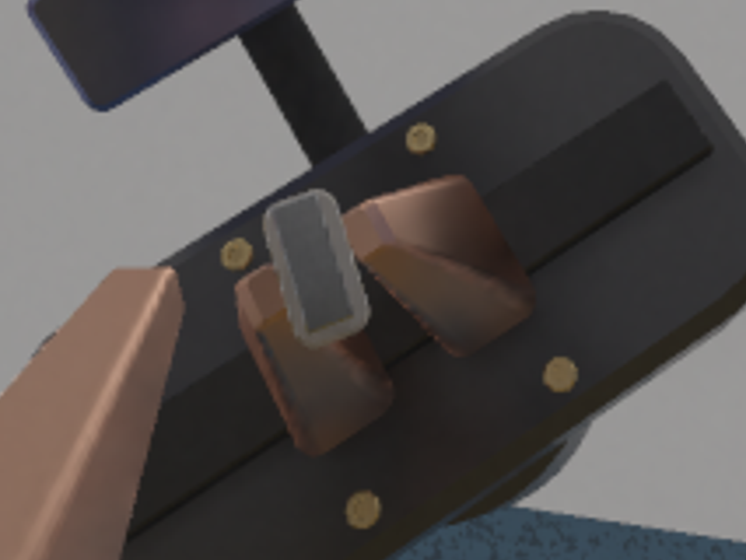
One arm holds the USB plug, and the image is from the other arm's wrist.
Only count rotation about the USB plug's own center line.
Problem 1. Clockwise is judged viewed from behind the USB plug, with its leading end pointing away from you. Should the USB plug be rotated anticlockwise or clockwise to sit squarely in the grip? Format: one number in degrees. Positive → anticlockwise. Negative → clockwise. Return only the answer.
-12
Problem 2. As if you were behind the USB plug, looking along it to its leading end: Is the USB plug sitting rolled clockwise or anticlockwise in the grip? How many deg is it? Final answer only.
12° anticlockwise
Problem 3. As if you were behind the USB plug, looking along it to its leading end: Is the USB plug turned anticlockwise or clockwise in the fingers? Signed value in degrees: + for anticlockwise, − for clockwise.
12
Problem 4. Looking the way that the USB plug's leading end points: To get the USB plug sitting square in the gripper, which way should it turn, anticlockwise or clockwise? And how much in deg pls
12° clockwise
